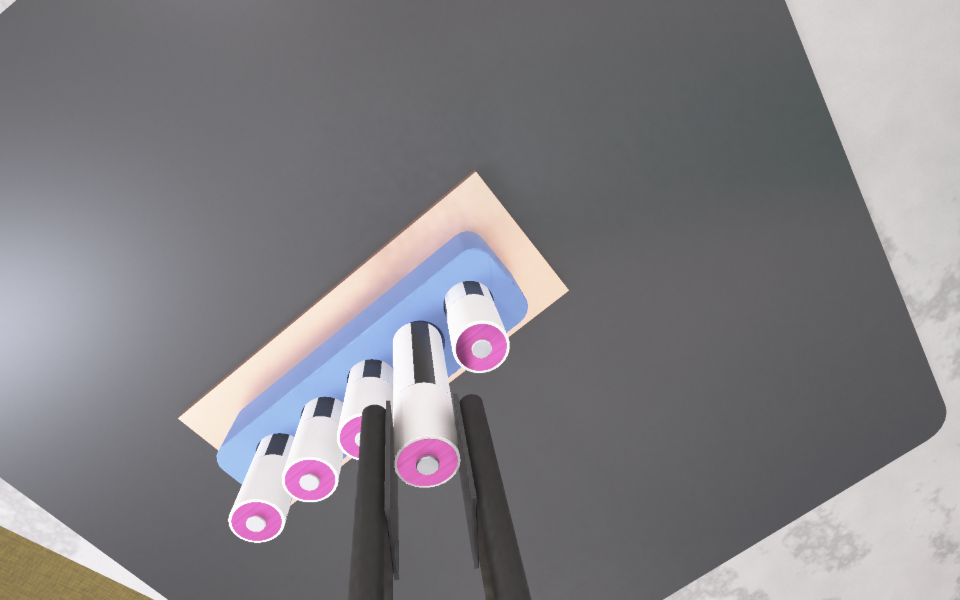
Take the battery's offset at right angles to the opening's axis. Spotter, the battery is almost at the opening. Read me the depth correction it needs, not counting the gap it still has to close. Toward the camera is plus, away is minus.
-3 mm

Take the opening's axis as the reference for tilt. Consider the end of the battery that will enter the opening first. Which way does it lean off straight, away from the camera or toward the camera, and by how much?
Toward the camera, 6°

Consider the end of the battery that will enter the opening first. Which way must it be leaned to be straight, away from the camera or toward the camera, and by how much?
Away from the camera, 6°

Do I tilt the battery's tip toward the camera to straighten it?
No.

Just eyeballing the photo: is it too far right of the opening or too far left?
It's too far left.

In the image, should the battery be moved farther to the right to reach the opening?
Yes

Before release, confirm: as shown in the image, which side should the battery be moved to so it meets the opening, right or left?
Right
